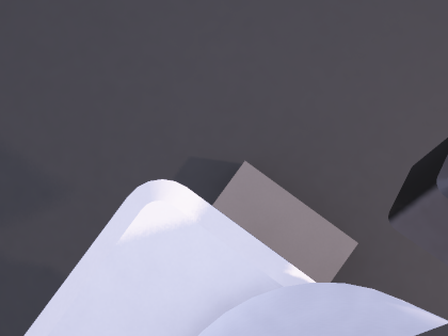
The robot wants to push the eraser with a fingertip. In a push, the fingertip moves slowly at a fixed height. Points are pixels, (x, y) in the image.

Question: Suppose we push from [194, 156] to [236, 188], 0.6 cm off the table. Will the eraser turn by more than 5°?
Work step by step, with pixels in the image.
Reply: In the image, it goes mostly right.
The center of mass is at [283, 224].
The push's line passes through the center of mass.
Pushing right, through the center of mass, slides it with almost no turn.
Answer: No
